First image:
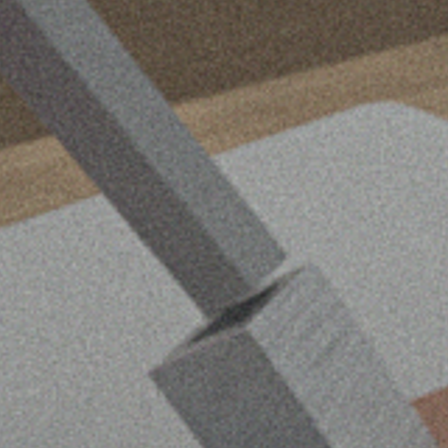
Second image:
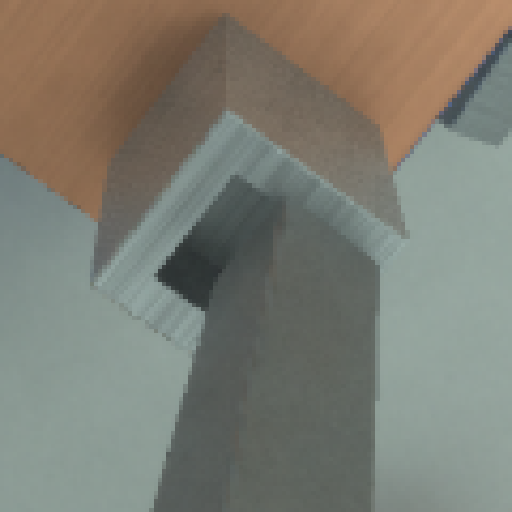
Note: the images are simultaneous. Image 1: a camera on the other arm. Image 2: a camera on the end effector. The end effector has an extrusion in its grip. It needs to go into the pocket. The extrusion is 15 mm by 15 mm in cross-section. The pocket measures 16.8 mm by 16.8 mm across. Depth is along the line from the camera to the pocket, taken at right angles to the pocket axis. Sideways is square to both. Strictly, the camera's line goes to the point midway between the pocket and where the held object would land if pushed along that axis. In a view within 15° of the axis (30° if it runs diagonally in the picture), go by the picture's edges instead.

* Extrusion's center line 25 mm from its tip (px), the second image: (286, 342)
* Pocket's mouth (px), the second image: (248, 264)
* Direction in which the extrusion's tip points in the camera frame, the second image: [0.06, -0.28, 0.96]
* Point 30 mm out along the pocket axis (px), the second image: (252, 356)
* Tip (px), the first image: (248, 287)
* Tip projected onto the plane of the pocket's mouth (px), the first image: (257, 299)
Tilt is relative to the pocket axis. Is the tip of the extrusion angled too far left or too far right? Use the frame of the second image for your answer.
Too far right
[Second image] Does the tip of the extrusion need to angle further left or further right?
Further left
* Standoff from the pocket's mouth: 3 mm
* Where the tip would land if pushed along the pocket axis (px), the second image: (296, 268)
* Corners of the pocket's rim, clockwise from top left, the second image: (235, 173), (344, 251), (261, 352), (153, 277)
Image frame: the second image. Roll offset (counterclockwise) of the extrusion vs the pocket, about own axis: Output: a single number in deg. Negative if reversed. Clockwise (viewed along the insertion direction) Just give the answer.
0
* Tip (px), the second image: (296, 276)
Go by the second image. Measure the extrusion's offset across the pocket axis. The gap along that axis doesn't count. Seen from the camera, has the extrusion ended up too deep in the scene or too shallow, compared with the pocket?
Too deep
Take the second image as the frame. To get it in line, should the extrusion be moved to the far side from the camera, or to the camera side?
To the camera side, 1 mm.
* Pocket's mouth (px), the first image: (232, 315)
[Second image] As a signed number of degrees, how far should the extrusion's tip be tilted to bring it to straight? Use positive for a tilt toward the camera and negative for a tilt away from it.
+3°
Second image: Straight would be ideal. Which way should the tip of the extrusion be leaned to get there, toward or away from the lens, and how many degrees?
Toward the lens, 3°
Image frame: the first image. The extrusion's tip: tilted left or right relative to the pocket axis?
Right
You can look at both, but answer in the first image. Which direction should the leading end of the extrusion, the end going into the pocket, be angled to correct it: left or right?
left
